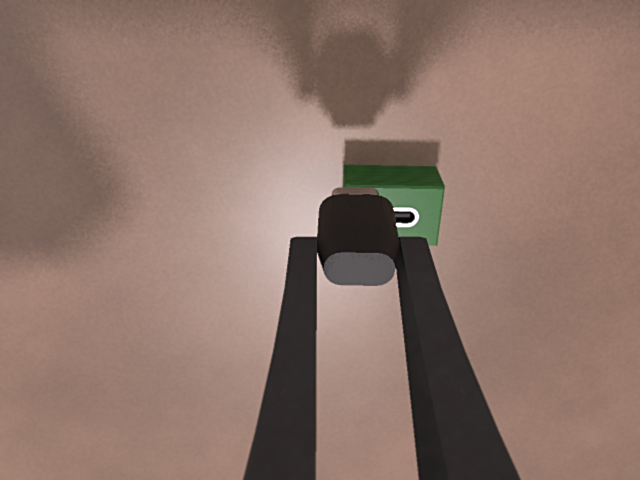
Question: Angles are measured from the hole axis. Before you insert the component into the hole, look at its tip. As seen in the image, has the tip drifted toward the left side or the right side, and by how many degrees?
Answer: The right side, 2 degrees
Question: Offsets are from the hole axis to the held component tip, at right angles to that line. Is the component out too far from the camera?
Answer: No
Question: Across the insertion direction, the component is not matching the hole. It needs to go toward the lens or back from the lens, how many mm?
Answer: Back from the lens, 8.5 mm.
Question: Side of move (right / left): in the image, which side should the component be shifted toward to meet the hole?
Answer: Right
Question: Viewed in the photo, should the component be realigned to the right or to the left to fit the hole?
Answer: Right
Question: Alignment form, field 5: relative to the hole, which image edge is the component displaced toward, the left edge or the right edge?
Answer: Left edge
